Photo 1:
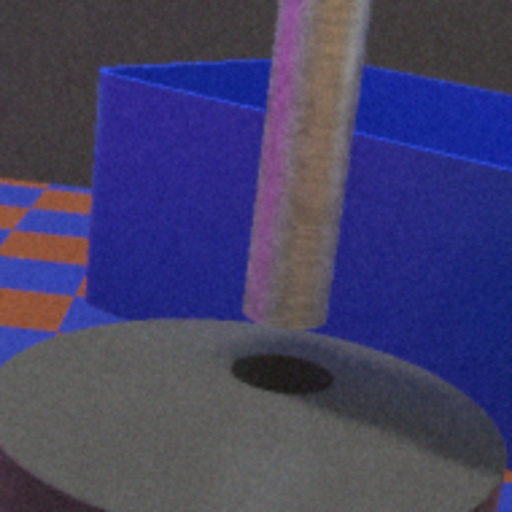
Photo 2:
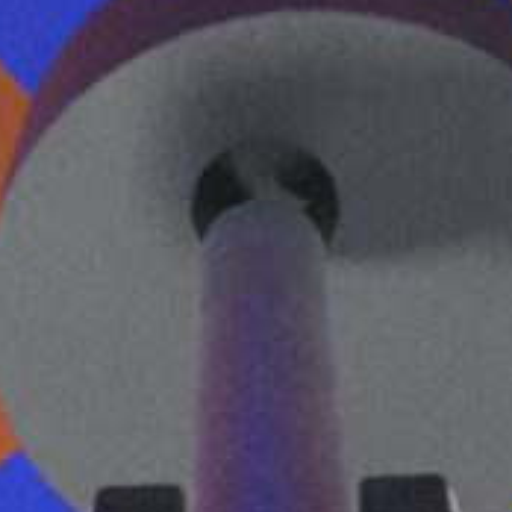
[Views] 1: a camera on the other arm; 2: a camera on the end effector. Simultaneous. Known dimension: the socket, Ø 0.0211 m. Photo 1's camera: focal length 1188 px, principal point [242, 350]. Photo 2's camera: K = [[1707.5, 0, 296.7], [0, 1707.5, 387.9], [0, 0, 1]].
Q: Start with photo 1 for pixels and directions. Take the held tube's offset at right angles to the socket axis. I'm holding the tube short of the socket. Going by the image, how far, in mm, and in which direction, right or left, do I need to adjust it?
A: 1.1 mm, right
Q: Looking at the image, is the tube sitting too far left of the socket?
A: Yes
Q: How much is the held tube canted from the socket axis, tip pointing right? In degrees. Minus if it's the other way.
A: 0
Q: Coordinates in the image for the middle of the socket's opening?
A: [282, 373]
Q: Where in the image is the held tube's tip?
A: [284, 314]
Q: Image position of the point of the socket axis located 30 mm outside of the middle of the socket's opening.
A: [301, 230]
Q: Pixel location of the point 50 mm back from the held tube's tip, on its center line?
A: [318, 58]
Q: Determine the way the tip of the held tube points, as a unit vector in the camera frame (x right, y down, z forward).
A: [-0.11, 0.93, 0.35]
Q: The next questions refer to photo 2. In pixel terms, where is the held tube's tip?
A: [262, 255]
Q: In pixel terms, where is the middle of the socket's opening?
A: [265, 209]
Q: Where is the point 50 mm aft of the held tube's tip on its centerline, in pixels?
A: [269, 452]
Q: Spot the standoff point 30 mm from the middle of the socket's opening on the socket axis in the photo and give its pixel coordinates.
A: [268, 306]
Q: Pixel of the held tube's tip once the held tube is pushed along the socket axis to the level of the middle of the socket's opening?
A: [261, 216]
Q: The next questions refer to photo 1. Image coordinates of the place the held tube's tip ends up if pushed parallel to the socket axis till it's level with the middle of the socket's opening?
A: [277, 374]
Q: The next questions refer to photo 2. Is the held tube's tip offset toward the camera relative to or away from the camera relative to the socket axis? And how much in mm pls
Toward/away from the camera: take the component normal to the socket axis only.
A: Away, 1.1 mm
